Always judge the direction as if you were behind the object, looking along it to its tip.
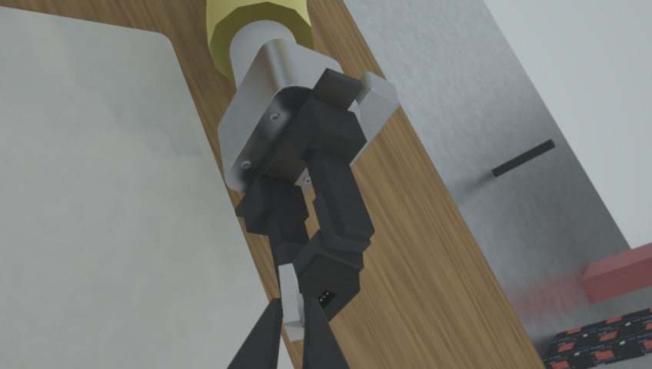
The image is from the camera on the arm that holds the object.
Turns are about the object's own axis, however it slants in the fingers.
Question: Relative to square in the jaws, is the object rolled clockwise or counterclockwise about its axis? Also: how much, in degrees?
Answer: 7.9 deg counterclockwise
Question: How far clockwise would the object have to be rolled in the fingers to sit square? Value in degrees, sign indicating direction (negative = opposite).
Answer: 7.9
